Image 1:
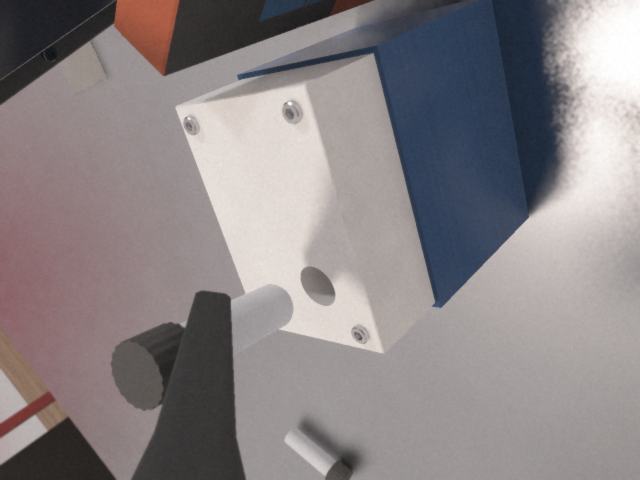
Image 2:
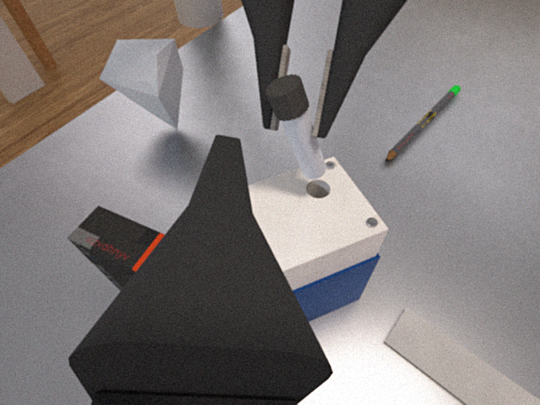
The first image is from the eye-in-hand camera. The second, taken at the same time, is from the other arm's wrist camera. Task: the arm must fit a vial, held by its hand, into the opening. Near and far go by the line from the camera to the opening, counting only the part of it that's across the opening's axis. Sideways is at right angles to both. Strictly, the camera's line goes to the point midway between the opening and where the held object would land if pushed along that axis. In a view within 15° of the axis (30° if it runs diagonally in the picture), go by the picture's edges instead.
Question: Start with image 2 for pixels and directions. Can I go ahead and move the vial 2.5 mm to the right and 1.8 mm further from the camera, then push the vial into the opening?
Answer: No. Swing the vial's back end 20° to the right and 2° nearer to the camera, pivoting on its tip. Then make that move, and guide it straight in.
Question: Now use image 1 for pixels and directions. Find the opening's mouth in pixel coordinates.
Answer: [317, 286]
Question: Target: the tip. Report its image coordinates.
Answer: [276, 304]
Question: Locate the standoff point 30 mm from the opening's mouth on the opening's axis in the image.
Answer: [235, 351]
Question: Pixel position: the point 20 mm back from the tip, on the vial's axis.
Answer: [223, 331]
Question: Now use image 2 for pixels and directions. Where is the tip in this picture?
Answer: [315, 171]
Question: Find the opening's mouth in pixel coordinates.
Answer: [318, 188]
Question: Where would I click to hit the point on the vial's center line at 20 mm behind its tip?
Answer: [302, 138]
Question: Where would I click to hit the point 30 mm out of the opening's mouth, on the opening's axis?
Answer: [324, 143]
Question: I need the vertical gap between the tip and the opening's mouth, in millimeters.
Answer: 14.2
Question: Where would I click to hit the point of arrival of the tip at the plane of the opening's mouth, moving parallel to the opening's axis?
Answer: [312, 191]
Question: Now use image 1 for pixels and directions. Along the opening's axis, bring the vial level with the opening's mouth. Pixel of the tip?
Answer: [313, 276]
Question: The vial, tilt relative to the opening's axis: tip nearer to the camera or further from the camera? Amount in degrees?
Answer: 19° further
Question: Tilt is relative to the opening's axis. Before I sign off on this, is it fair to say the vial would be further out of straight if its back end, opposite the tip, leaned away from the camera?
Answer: No
